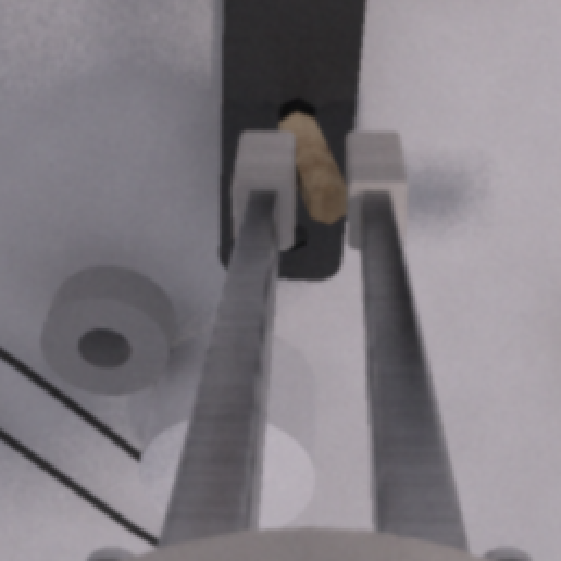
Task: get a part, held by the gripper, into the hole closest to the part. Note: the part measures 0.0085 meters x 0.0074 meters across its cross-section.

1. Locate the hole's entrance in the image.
[297, 115]

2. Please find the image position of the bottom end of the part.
[296, 130]

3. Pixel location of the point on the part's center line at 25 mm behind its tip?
[326, 197]

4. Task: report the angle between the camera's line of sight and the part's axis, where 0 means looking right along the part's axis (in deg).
33°

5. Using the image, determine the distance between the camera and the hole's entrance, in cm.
22.5 cm

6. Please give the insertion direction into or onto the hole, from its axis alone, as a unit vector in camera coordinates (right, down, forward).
[0.01, -0.54, 0.84]

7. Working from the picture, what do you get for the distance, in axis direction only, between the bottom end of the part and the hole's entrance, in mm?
6.2 mm

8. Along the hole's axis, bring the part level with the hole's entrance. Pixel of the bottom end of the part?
[297, 115]

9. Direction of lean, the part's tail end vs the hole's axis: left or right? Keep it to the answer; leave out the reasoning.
right

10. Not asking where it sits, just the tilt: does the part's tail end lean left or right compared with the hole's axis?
right

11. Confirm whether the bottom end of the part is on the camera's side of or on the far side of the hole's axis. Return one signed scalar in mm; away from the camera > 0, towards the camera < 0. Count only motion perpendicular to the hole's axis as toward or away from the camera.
0.0

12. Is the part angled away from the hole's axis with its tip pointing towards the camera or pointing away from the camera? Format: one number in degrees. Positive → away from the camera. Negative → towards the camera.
0
